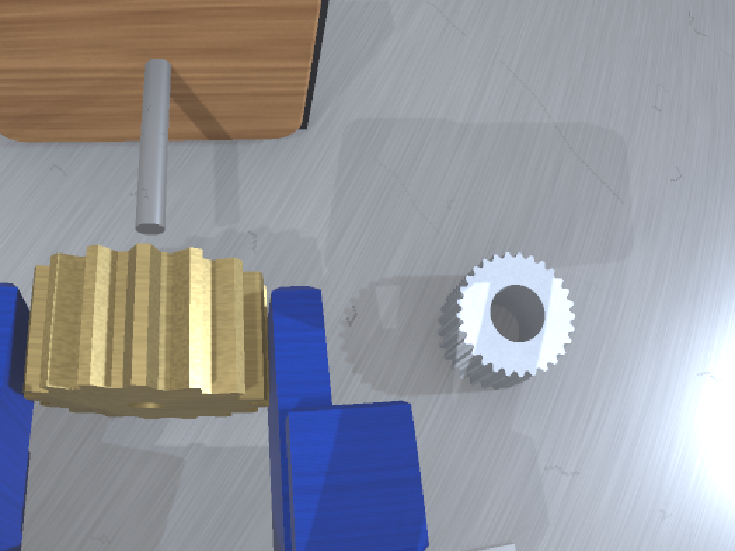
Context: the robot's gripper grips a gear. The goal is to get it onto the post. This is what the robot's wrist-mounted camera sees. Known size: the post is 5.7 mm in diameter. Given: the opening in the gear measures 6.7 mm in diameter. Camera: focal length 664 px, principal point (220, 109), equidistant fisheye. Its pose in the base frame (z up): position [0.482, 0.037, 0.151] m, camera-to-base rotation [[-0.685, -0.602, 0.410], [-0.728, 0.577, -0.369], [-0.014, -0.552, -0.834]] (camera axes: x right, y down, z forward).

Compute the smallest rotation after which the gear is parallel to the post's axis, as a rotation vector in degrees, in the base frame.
[0, 0, 0]
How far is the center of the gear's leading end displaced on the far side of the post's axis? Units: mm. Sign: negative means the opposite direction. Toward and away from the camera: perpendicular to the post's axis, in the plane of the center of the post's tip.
3.0
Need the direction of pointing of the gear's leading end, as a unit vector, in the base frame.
[0.73, -0.68, 0.00]
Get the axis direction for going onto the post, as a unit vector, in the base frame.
[0.73, -0.68, 0.00]
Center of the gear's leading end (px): (149, 286)
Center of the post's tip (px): (150, 229)
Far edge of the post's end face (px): (149, 235)
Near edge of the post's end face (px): (150, 223)
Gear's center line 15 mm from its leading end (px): (147, 363)
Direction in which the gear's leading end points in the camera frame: [-0.01, -0.83, 0.55]
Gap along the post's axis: 10.4 mm
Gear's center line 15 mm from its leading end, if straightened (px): (147, 363)
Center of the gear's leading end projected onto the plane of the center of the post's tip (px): (151, 235)
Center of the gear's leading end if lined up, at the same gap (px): (148, 281)
